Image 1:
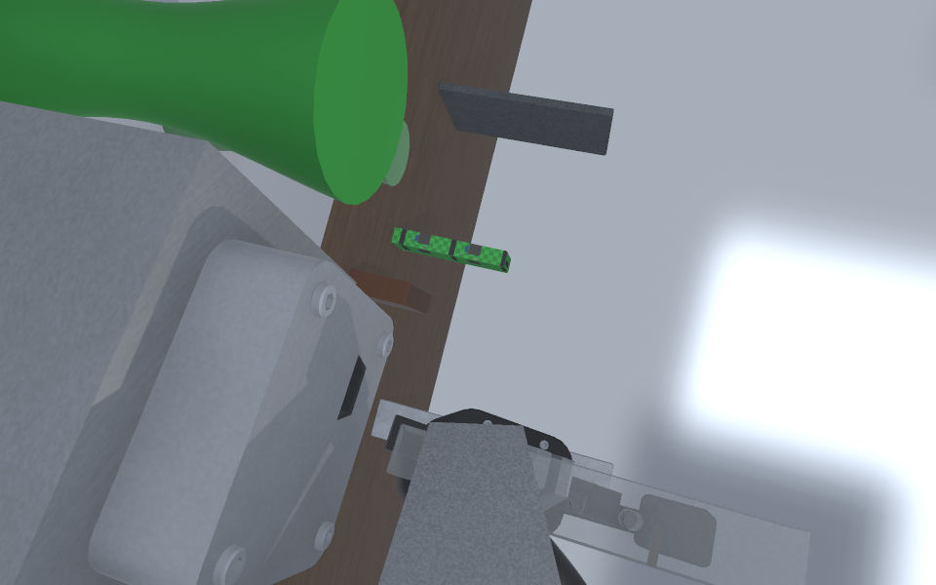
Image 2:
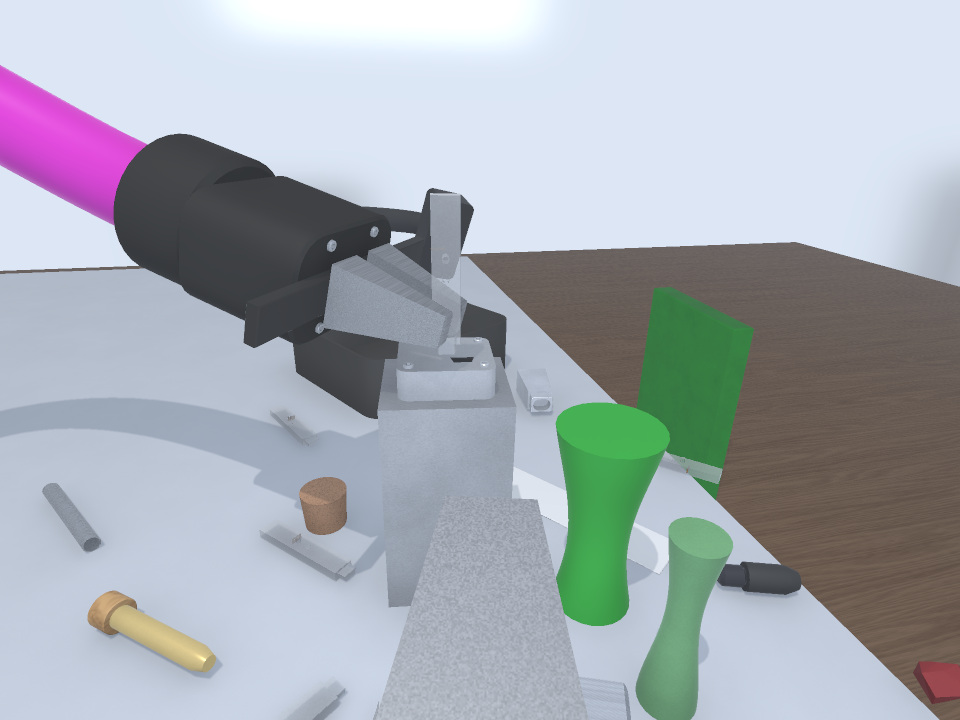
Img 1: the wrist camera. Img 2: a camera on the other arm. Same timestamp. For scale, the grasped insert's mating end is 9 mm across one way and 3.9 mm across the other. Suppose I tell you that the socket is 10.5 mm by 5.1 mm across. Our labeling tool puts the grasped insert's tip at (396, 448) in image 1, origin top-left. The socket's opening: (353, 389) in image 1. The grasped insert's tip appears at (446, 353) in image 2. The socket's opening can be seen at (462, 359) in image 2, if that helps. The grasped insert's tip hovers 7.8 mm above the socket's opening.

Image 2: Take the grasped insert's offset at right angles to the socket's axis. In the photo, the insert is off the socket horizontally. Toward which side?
The left side
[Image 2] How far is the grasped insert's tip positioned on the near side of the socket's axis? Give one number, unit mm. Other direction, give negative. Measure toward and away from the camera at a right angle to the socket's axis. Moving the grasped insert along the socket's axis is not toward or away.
+10.5
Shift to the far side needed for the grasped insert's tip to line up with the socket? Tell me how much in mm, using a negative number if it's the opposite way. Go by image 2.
+10.5
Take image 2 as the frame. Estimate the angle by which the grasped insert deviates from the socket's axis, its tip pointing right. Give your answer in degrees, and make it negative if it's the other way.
0
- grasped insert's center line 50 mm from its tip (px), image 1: (671, 531)
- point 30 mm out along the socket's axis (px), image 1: (520, 435)
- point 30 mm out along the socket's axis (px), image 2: (462, 299)
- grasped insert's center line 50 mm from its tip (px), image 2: (445, 243)
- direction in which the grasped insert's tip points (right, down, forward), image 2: [-0.02, 0.92, 0.40]
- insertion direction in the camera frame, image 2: [-0.02, 0.92, 0.39]
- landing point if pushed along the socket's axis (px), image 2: (446, 368)
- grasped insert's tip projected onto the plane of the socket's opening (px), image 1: (357, 436)
